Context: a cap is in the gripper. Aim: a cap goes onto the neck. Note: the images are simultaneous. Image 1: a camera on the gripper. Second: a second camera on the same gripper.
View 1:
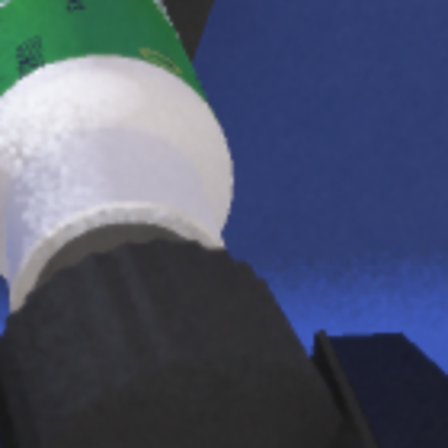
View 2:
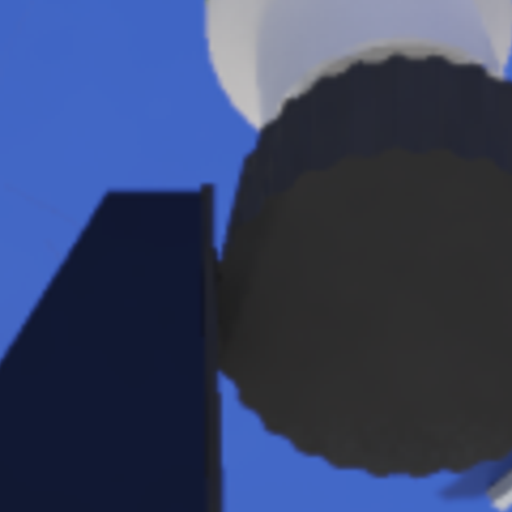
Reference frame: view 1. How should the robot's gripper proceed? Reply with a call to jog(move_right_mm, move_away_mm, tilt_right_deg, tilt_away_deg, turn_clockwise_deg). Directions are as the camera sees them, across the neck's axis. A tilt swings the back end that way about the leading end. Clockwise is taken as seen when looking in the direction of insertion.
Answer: jog(0.1, -0.4, -7, -7, 0)
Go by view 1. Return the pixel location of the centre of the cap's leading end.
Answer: [135, 364]
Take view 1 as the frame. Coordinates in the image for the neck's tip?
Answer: [124, 303]
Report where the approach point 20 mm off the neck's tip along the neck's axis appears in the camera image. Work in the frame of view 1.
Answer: [151, 437]
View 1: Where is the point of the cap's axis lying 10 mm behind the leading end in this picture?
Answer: [167, 442]
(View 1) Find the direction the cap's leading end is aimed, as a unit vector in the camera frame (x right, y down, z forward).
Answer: [-0.15, -0.41, 0.90]
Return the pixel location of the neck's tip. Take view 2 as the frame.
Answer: [394, 155]
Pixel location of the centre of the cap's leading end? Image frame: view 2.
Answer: [410, 215]
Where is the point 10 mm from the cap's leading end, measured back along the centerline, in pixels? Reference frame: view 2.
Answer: [410, 286]
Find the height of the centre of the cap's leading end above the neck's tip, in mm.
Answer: 9 mm
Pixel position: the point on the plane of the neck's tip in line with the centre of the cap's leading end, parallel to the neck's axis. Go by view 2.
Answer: [395, 150]
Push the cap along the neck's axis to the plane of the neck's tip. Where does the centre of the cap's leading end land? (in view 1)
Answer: [124, 307]
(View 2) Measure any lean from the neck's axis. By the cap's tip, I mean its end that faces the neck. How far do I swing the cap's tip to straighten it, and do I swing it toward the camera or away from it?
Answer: 7°, toward the camera
